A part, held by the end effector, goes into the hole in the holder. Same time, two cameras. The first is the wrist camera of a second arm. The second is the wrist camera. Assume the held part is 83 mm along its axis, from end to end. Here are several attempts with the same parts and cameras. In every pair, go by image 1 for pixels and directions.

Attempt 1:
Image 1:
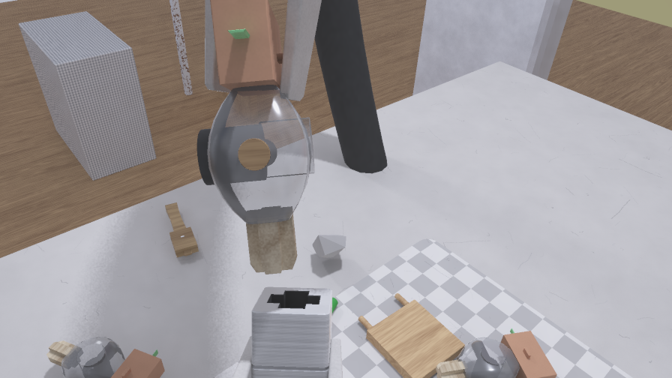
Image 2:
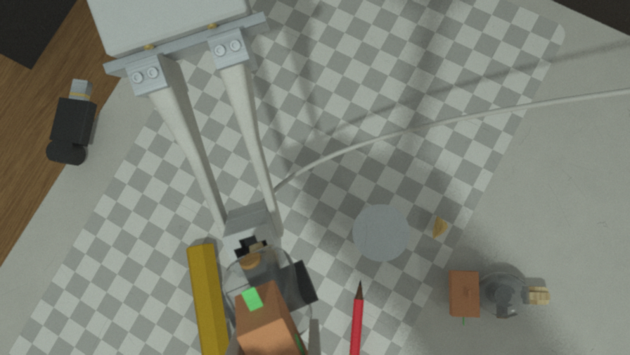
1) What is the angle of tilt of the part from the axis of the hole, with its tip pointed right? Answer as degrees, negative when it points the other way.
6
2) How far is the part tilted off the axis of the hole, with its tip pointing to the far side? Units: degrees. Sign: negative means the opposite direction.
-2
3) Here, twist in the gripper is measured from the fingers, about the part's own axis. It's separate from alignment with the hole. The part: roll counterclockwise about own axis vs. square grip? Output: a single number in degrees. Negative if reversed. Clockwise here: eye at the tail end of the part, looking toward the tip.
19
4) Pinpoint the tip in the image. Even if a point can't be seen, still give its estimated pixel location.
(275, 269)
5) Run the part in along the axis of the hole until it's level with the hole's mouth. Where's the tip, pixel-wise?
(275, 302)
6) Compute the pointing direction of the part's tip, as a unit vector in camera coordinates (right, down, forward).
[0.09, 0.99, 0.10]
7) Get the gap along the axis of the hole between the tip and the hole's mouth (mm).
11.6

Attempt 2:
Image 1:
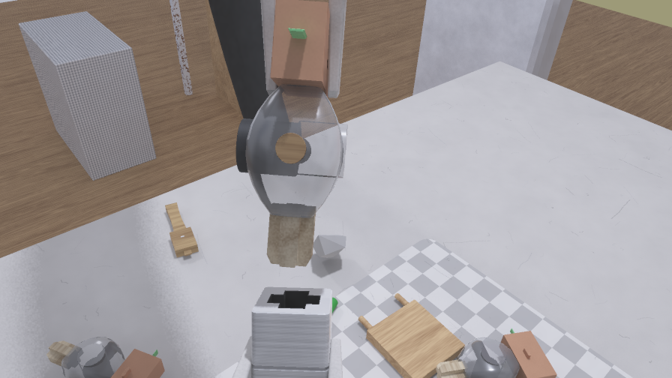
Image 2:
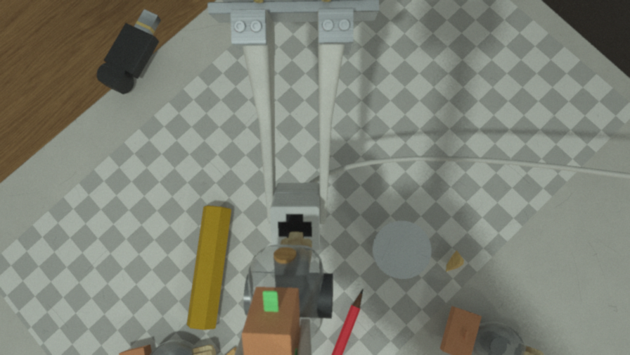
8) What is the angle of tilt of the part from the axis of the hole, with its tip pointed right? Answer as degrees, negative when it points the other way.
-4
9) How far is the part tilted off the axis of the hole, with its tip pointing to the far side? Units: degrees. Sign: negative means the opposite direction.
-4
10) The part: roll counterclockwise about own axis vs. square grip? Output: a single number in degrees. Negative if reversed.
0
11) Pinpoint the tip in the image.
(289, 263)
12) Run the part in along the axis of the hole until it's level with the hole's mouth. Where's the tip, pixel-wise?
(289, 298)
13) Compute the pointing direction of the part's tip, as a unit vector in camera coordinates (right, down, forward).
[-0.08, 1.00, 0.05]
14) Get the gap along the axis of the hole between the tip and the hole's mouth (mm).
12.2

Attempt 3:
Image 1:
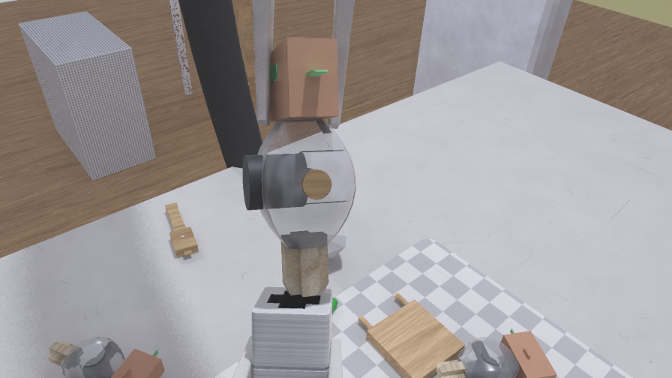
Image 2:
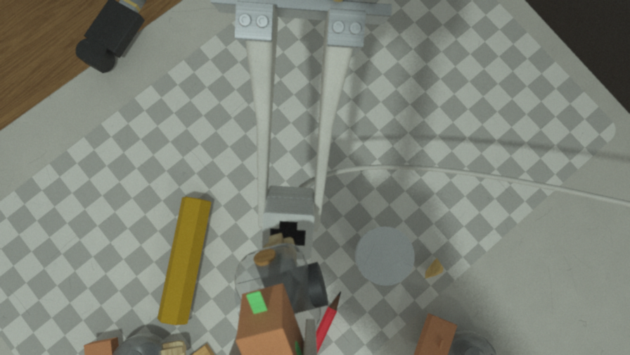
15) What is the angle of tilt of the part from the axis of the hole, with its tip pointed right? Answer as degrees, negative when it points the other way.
3
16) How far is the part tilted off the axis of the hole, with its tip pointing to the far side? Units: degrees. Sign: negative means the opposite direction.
-2
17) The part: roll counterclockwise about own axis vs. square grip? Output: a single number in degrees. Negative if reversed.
14
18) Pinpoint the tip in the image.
(305, 291)
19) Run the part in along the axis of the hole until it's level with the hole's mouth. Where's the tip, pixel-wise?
(305, 296)
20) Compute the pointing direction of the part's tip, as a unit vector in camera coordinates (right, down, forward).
[0.03, 1.00, 0.09]
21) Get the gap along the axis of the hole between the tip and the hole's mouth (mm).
1.8
